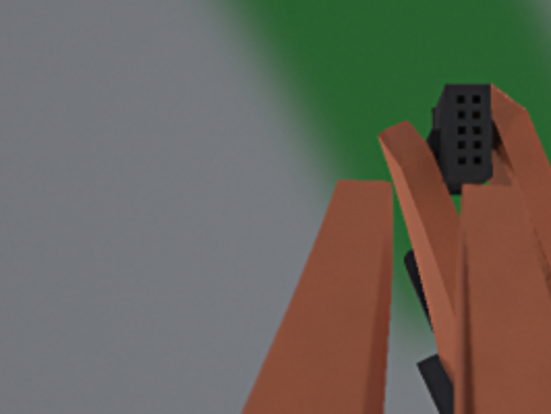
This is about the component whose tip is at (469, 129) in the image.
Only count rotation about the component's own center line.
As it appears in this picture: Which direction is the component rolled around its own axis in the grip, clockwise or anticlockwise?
clockwise
